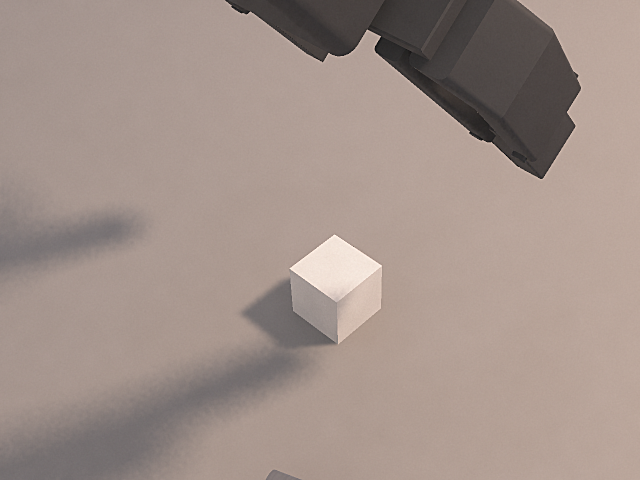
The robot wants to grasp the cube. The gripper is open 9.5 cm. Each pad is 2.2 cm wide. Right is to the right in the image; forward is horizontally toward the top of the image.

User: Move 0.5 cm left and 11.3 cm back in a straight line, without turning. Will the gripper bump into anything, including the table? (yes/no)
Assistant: no
